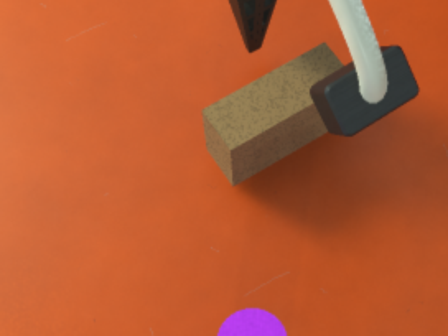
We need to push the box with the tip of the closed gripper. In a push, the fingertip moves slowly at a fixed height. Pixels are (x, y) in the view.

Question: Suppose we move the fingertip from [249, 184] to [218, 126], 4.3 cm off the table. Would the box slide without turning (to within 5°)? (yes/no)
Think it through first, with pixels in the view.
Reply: In the view, it goes mostly up.
The center of mass is at [278, 115]. Projected to the push's height, it's at [278, 98].
The push's line passes left of the center of mass.
Pushing up, left of the center of mass, turns it clockwise.
Answer: no
